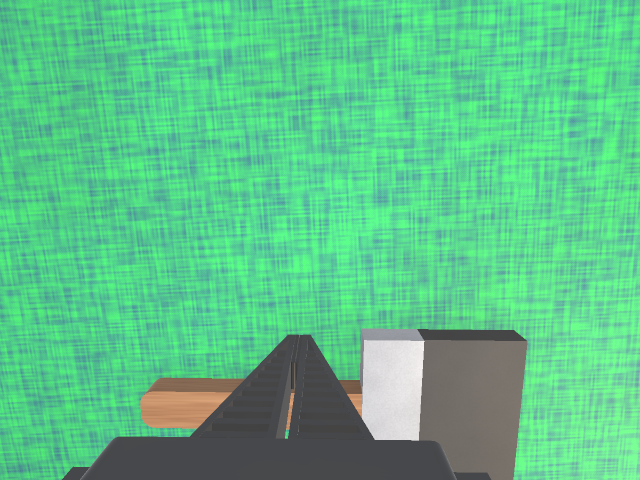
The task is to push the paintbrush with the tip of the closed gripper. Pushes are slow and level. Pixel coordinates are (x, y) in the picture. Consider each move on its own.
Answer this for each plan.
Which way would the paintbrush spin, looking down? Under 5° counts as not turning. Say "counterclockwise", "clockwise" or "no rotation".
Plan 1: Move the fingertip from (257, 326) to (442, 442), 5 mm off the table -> no rotation
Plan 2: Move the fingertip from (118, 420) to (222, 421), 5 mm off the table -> no rotation
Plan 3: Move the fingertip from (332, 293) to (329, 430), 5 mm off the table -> counterclockwise
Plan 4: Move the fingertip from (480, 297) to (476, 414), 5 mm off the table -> clockwise
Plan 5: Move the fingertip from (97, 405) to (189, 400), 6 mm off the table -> no rotation
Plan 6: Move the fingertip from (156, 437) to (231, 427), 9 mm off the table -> no rotation
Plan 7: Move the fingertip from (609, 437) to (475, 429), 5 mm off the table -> no rotation
